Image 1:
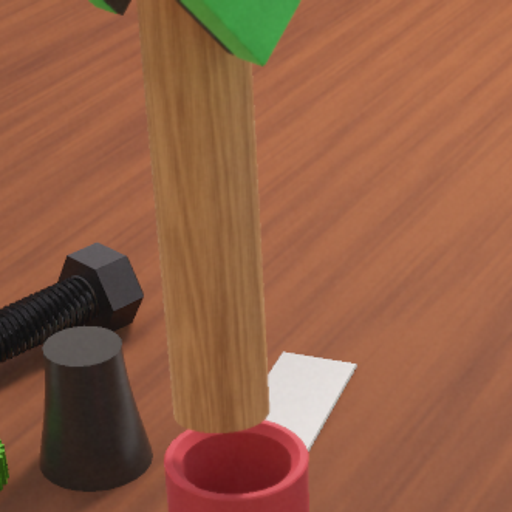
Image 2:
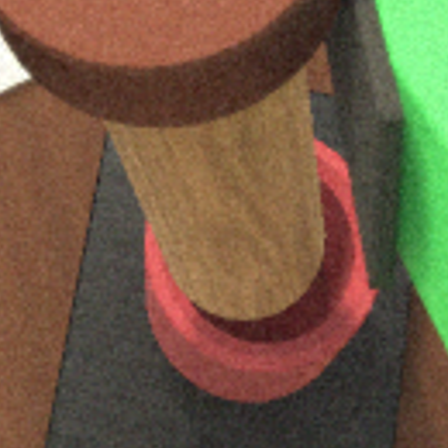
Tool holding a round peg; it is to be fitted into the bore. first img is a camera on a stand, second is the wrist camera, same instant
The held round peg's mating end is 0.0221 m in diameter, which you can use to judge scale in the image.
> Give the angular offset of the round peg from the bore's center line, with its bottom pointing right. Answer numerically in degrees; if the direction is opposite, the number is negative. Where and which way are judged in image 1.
1
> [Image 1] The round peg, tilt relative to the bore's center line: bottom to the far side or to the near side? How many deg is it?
8° to the near side
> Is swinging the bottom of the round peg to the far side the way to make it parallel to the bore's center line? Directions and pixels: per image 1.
yes
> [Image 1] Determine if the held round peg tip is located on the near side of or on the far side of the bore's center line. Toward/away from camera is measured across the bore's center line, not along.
far side
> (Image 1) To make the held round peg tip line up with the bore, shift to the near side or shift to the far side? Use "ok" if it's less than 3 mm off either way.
ok
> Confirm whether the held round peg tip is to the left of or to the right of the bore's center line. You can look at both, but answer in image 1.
left
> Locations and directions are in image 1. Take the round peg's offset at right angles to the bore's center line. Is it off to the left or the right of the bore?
left
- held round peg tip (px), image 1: [221, 412]
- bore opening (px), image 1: [236, 456]
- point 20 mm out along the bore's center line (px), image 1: [232, 382]
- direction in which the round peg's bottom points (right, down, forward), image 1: [0.03, 0.86, 0.51]
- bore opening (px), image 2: [264, 244]
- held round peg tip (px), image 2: [242, 235]
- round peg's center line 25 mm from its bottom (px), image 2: [228, 181]
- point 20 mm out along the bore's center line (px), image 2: [273, 218]
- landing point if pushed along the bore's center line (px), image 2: [239, 248]
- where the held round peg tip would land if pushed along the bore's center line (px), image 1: [224, 451]
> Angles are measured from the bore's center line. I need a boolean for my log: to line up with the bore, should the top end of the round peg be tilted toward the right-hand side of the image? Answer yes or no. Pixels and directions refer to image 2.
yes
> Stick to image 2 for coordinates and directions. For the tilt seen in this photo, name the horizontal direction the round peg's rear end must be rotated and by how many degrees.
Right, 7°
